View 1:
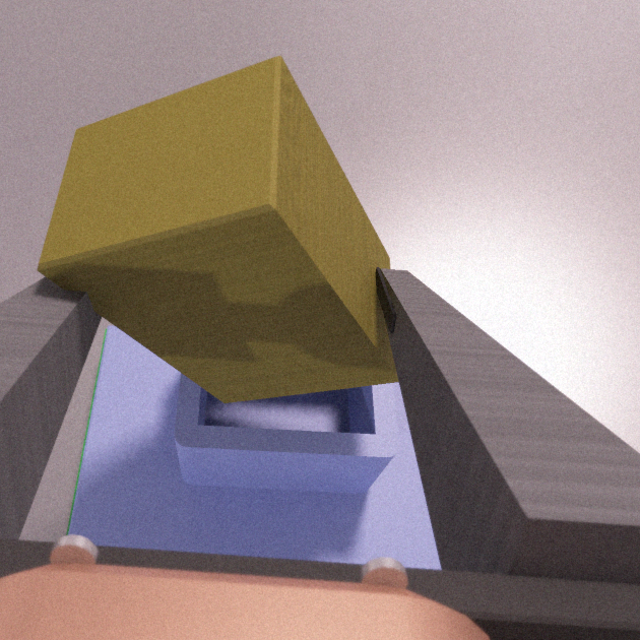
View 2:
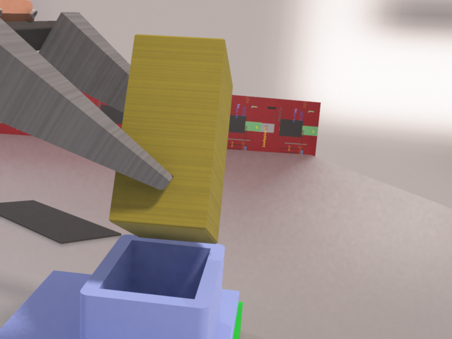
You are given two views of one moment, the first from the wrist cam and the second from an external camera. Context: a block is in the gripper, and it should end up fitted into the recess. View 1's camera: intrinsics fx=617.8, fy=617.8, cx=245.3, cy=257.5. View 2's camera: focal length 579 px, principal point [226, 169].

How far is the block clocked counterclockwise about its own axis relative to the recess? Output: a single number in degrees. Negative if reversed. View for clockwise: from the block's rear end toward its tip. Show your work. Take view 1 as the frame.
Across its tip, its midline runs from [232, 344] to [392, 317]
Matched to the recess, that would run from [232, 345] to [392, 316]
So it's rolled about 1° clockwise
=> -1

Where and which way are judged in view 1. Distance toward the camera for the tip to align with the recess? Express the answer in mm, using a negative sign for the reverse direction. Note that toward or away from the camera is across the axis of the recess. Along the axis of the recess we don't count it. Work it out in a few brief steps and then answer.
View 1: tip at [308, 331], recess at [287, 368]
View 2: tip at [168, 234], recess at [160, 266]
Let g be the gap along the axis, d the offset away from view 1's camera, and s the offset to the right in view 1
s ≈ 3.8 mm
In view 1 it looks 11.8 mm out along the axis: 0.42 g + 0.91 d - 0.02 s = 11.8
In view 2 it looks 14.0 mm out along the axis: 0.91 g - 0.17 d - 0.39 s = 14.0
Solving: g = 17.9 mm, d = 4.8 mm
=> 4.8

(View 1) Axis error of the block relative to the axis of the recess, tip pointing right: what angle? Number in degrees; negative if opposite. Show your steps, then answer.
Tip at [308, 331]
50 mm back along its center line: [229, 243]
If it were straight, that would be at [333, 230]
The difference has a component of 98.7 px left
At about 4.29 px/mm, that's 98.7 / 4.29 = 23.0 mm
Its rear end leans asin(23.0 / 50) = 27° that way, so its tip points right
=> 27

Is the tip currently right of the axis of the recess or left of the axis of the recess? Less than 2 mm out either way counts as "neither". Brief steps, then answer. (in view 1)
Tip at [308, 331], recess at [287, 368]
Gap along the axis ≈ 18.0 mm
Pushed straight in, it lands at [301, 357]
Its miss has a component of 12.0 px right
Scale that way ≈ 3.16 px/mm
Offset = 12.0 / 3.16 = 3.8 mm
=> right
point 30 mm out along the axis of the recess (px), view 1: [296, 322]
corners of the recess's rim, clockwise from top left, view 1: [207, 308], [366, 317], [375, 434], [197, 425]
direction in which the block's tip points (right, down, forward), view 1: [0.45, 0.51, 0.74]
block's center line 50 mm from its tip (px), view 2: [180, 124]
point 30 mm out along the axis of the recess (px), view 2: [162, 203]
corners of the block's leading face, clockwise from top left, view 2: [111, 222], [203, 230], [215, 244], [139, 237]
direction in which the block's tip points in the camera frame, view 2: [-0.09, 0.97, -0.22]
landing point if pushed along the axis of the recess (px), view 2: [166, 271]

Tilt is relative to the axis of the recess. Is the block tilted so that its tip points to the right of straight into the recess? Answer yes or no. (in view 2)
no

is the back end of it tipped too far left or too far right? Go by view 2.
right
